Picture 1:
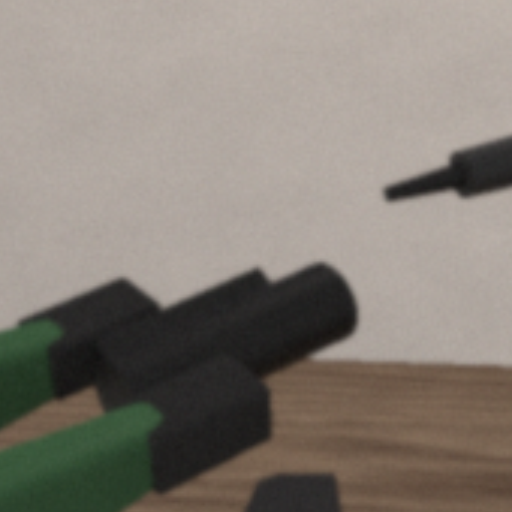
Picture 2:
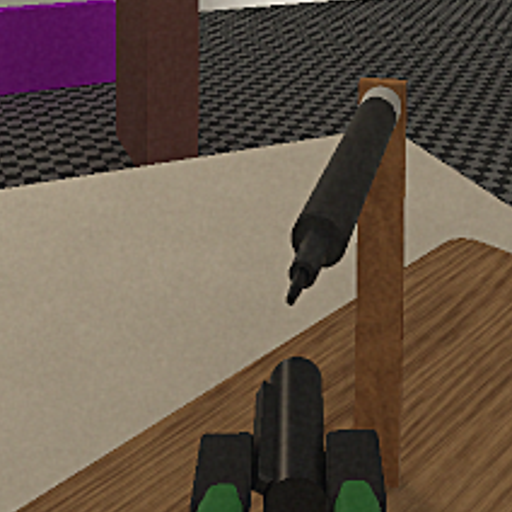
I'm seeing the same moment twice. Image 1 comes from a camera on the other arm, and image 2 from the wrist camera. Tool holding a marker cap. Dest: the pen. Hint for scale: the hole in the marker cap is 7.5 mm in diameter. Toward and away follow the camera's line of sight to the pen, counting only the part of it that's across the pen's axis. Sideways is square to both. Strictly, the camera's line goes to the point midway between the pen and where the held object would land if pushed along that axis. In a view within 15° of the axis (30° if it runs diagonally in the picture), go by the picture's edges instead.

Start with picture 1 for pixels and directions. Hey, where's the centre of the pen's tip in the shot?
(386, 194)

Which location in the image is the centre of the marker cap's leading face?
(333, 299)

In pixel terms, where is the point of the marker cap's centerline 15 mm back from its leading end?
(227, 349)

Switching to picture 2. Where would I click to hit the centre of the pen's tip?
(290, 300)

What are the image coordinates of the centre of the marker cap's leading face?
(295, 381)

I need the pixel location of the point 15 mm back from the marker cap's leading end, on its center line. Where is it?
(295, 439)

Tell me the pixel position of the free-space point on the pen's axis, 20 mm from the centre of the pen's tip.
(260, 364)

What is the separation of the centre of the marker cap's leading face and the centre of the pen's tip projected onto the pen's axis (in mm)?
9 mm

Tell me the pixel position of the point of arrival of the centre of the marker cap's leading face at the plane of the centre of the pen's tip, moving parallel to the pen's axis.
(307, 353)

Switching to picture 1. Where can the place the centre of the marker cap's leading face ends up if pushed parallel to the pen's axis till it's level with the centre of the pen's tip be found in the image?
(399, 280)

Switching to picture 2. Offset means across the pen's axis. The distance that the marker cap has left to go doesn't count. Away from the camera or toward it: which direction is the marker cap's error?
Away from the camera.

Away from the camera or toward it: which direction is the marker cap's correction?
Toward the camera.

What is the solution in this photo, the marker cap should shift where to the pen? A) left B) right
A

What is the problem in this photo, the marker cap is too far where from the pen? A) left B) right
B

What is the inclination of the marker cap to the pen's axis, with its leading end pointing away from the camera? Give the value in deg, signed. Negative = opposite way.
+6

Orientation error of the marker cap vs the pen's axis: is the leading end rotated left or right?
Left

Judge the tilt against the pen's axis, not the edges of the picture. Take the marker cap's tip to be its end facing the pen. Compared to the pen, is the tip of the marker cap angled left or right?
Left.
